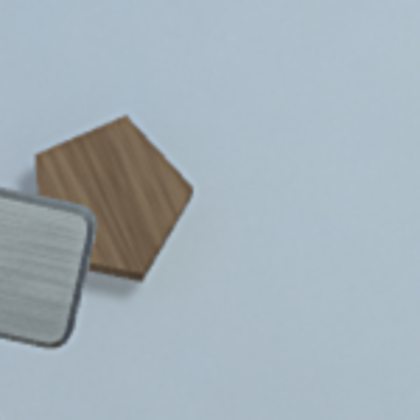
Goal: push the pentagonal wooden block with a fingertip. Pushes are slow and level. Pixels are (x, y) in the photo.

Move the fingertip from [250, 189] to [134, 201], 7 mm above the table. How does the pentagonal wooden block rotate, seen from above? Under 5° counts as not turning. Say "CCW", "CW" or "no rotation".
no rotation
